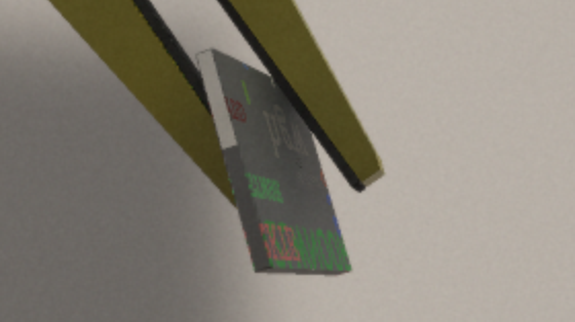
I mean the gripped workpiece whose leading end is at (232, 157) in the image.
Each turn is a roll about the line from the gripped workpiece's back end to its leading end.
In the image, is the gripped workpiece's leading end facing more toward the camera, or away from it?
Toward
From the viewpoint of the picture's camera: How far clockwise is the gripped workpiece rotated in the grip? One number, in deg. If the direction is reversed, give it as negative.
+19
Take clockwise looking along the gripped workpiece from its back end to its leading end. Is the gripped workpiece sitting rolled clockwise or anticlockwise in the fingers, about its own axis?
Anticlockwise
